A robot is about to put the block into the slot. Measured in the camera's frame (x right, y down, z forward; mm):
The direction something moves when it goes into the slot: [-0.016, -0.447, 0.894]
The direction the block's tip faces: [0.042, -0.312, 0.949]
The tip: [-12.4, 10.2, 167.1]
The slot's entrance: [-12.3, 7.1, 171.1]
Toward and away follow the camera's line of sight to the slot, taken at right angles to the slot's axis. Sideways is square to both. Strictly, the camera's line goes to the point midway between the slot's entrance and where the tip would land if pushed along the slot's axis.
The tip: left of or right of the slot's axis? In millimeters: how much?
0.0 mm
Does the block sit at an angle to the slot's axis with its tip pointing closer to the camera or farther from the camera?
Farther
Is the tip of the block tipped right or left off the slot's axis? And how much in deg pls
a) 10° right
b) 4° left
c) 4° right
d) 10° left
c
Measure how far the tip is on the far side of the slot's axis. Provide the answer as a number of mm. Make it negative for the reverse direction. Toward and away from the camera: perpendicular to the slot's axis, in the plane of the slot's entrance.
1.0
